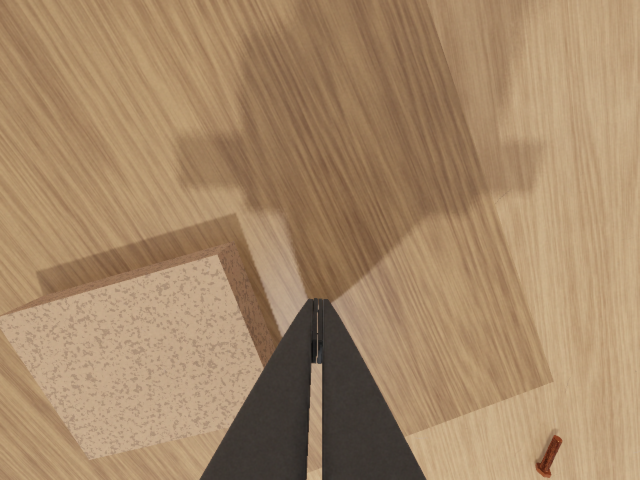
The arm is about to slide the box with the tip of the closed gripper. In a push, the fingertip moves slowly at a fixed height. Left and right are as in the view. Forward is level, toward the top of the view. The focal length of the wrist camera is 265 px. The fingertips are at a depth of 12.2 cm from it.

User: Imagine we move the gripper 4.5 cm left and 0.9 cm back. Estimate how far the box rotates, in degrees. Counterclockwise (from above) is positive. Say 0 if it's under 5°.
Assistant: 0

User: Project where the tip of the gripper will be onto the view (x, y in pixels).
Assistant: (221, 325)

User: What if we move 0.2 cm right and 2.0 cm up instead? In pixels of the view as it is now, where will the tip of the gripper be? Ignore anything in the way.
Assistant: (321, 333)

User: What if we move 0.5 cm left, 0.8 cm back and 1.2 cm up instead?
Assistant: (306, 340)
